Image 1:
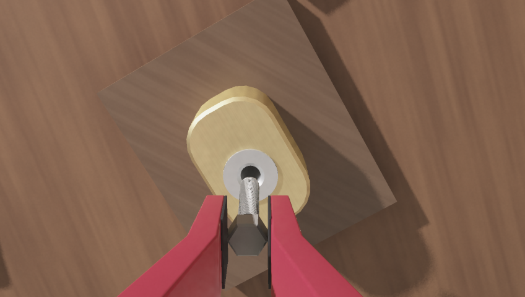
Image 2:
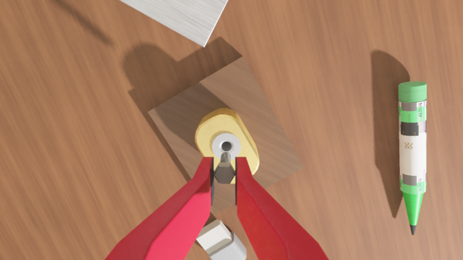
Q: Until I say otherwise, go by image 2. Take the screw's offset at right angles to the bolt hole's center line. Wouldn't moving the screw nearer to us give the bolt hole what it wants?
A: Yes

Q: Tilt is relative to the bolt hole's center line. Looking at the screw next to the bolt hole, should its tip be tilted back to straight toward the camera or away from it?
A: Its tip should be tilted back toward the camera.
